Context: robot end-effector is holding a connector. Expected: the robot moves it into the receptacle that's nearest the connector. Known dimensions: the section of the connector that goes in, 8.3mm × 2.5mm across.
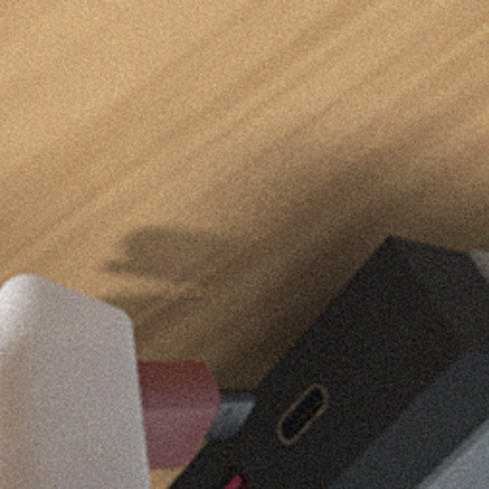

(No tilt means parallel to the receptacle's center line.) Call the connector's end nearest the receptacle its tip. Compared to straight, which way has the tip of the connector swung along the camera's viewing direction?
Toward the camera
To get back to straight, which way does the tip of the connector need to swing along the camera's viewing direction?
Away from the camera
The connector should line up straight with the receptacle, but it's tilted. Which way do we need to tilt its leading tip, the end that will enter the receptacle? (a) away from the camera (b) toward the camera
a
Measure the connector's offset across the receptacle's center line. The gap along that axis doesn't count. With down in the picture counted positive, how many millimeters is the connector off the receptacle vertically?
0.8 mm
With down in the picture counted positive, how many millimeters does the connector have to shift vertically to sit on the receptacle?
-0.8 mm
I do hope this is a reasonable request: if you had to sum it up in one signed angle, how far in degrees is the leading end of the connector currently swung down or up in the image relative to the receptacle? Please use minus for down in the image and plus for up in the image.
+7.1°
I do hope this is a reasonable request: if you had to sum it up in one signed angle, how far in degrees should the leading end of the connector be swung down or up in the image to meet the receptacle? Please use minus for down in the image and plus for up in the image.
-7.1°
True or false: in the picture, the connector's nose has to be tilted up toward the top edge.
False
